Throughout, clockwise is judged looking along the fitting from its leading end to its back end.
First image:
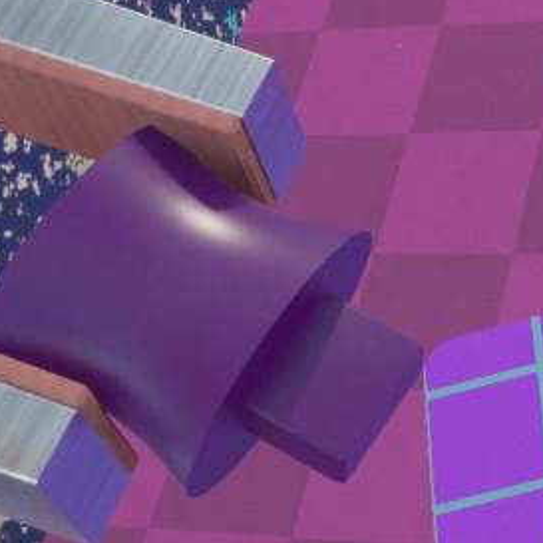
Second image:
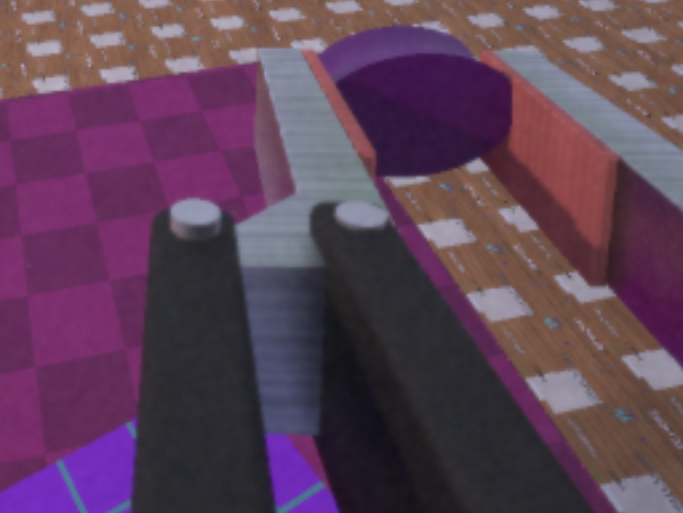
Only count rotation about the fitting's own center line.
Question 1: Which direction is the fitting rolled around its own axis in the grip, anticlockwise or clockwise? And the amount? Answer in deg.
clockwise, 12 degrees
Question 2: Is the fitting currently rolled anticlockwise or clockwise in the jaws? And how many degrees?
clockwise, 12 degrees
